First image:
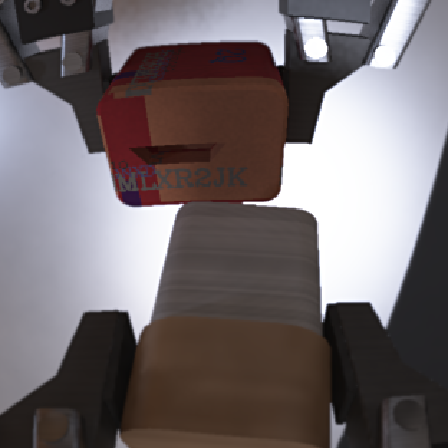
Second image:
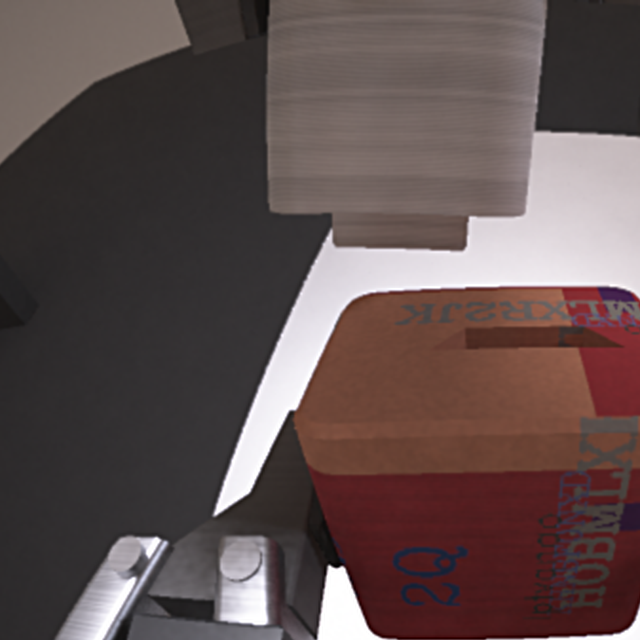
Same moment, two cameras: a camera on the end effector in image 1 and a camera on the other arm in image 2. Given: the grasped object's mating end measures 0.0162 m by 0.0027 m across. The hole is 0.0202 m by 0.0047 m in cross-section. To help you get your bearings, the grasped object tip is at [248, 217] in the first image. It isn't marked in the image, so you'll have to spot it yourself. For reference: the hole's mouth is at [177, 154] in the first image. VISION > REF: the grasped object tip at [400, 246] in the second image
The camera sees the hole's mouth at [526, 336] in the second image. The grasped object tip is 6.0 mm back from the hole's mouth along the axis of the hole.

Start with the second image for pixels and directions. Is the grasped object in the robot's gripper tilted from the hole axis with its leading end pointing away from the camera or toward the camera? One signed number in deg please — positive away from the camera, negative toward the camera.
-5.4
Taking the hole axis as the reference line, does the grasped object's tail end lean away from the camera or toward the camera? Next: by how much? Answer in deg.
away, 5.4°
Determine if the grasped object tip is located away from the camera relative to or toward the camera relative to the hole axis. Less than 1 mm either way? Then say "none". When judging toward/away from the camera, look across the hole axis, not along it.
away
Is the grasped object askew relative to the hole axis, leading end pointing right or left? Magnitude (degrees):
left, 6.2°
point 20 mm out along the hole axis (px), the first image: [167, 212]
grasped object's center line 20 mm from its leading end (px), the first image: [240, 292]
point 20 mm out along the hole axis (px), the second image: [527, 145]
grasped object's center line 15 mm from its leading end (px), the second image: [404, 124]
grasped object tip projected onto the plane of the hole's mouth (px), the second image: [404, 290]
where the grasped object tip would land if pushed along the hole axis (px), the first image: [247, 201]
